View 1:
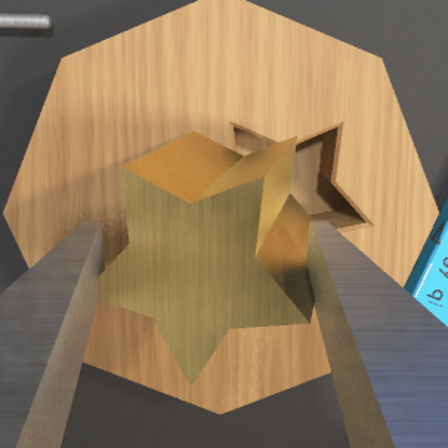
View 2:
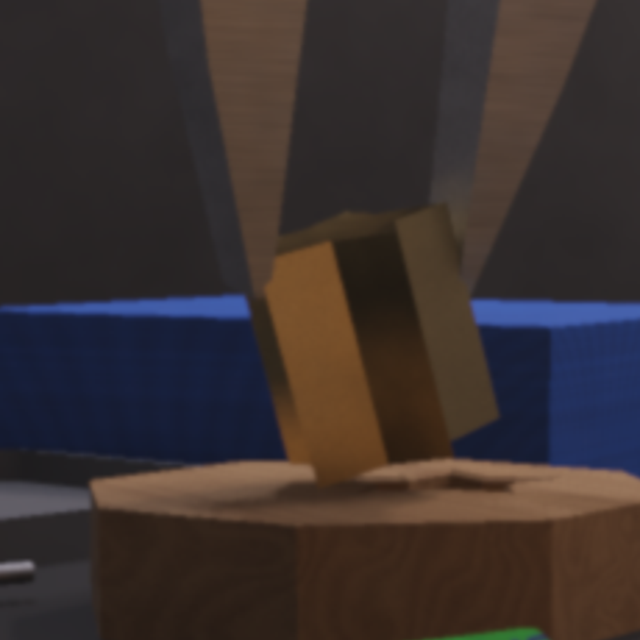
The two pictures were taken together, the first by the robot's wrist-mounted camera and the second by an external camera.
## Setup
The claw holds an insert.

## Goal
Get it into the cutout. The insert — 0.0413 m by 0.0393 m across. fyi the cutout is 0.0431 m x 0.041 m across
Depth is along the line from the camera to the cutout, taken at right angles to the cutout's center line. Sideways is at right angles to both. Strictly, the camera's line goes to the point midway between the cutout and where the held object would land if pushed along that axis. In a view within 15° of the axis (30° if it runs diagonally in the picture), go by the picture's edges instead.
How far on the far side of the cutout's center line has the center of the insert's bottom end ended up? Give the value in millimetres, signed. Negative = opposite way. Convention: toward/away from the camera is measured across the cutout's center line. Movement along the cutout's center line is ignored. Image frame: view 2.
-6
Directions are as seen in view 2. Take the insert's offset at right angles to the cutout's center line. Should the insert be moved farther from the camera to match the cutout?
Yes
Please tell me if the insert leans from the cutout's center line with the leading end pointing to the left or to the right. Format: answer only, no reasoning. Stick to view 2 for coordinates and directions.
Right
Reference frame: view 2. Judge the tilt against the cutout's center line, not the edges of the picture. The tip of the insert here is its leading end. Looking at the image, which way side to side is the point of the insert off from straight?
Right
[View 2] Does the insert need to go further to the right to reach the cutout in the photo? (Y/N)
Y
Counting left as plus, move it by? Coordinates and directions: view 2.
-10 mm
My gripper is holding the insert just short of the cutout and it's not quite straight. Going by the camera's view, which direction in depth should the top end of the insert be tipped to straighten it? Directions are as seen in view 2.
Away from the camera
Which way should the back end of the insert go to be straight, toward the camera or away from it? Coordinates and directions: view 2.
Away from the camera, by 8°.
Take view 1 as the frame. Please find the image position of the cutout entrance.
(285, 197)
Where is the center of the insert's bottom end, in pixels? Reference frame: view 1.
(243, 204)
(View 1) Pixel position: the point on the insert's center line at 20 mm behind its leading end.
(223, 229)
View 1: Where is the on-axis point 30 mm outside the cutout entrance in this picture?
(305, 237)
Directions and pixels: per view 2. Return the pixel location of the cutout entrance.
(442, 481)
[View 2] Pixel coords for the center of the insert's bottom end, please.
(392, 449)
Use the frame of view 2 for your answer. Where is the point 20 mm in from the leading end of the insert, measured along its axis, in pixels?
(366, 349)
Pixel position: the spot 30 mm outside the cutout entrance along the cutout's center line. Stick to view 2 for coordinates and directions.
(443, 325)
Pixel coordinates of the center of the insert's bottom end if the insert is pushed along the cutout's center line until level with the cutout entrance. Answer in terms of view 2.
(392, 484)
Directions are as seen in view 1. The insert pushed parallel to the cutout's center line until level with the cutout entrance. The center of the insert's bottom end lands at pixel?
(241, 196)
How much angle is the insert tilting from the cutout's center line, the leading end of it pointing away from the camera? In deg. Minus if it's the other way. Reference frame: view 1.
6
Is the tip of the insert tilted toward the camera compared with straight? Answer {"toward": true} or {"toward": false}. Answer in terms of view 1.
{"toward": false}
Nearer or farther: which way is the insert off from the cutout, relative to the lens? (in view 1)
Nearer
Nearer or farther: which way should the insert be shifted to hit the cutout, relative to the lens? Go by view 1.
Farther
